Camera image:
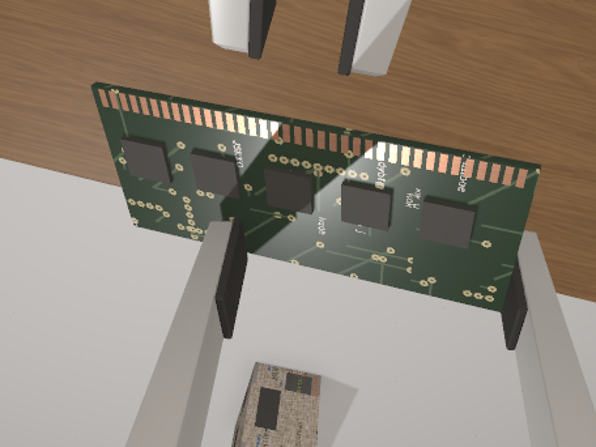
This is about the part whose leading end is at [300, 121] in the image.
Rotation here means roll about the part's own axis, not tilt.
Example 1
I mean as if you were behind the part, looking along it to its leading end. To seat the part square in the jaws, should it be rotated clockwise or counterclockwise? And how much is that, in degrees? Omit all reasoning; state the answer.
14 degrees clockwise

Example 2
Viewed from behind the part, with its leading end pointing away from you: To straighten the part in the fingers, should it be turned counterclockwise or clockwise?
clockwise

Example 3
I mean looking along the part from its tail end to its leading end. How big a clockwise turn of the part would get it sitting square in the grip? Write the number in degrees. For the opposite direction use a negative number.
14
